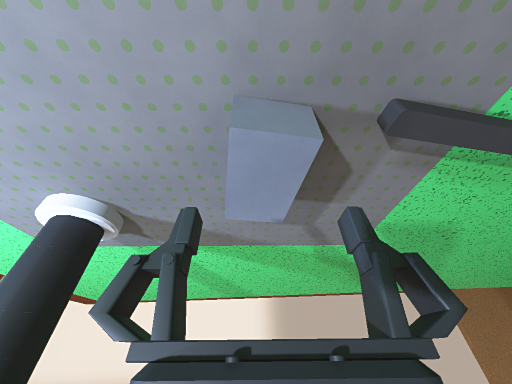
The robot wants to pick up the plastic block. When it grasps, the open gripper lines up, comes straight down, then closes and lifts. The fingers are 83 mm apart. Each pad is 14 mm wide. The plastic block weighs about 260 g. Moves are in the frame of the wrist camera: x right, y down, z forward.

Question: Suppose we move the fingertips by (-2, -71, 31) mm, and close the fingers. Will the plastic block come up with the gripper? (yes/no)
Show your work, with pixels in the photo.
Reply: Open fingertips: (210, 114) and (321, 114)
Their height above the table: 13 mm
Way in: clear.
The fingers overlap it by 30 mm from their tips.
Width at the pads: 61 mm
Once gripped, the pads press on it head-on.
Weight: about 260 g
Center of mass: (262, 170), 50 mm horizontally from the middle of where it's gripped
The pads can hold that.
Answer: yes

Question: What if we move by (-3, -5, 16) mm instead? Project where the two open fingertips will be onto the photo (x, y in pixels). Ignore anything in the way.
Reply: (203, 205) and (327, 204)

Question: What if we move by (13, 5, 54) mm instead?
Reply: (232, 213) and (328, 213)
